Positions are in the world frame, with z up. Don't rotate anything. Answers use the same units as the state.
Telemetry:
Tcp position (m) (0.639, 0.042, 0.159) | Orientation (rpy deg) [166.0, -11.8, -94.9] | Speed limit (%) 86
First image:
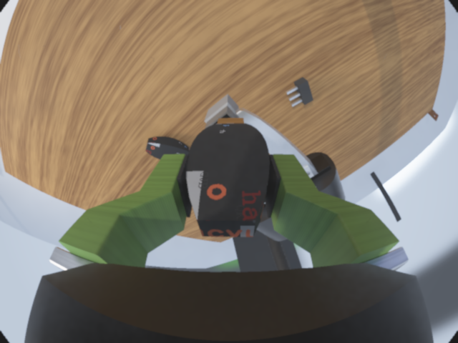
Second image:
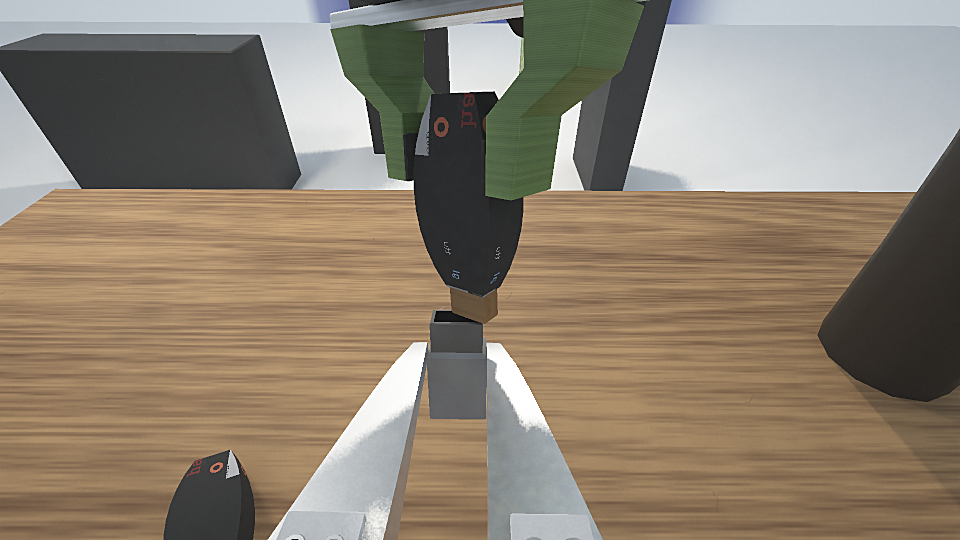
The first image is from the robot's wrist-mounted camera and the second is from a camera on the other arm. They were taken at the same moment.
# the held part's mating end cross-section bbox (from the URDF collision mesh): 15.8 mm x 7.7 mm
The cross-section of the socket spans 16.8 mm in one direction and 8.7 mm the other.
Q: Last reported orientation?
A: [166.0, -11.8, -94.9]
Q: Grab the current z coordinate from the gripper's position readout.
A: 0.159
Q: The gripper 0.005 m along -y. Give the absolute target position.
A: (0.639, 0.037, 0.159)
